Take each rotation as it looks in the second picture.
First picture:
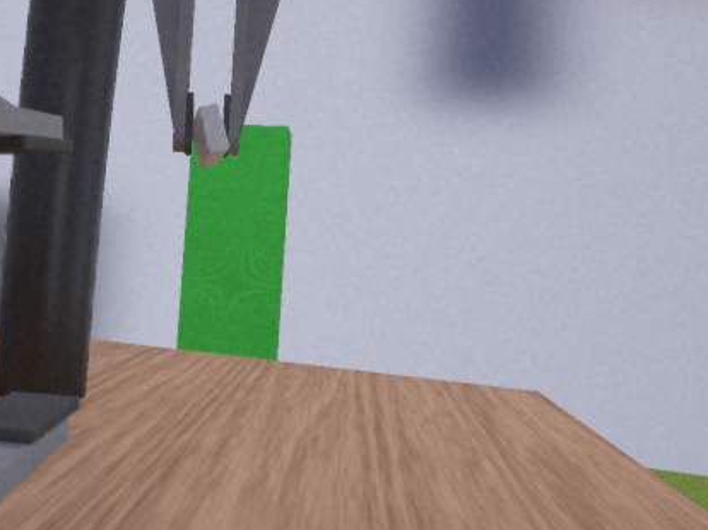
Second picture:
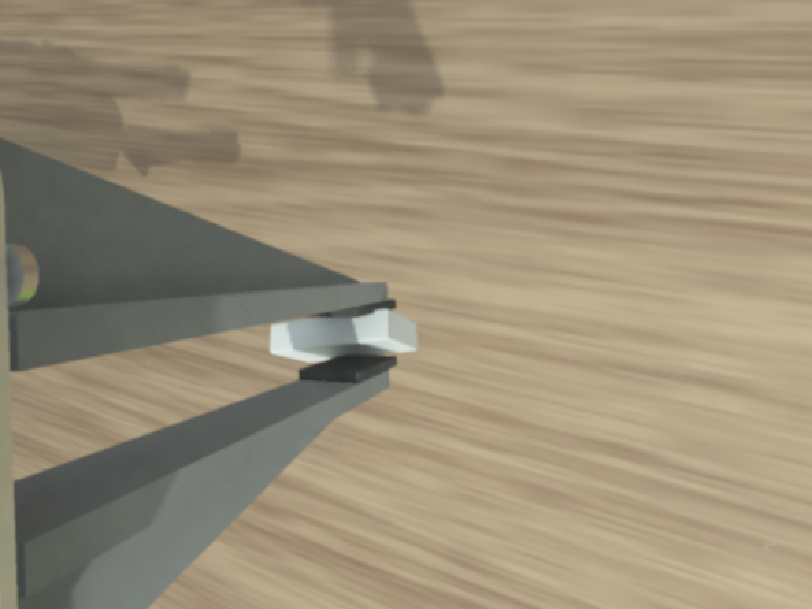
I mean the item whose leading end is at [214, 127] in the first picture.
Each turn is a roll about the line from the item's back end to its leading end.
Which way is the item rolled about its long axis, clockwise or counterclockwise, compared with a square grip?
Clockwise
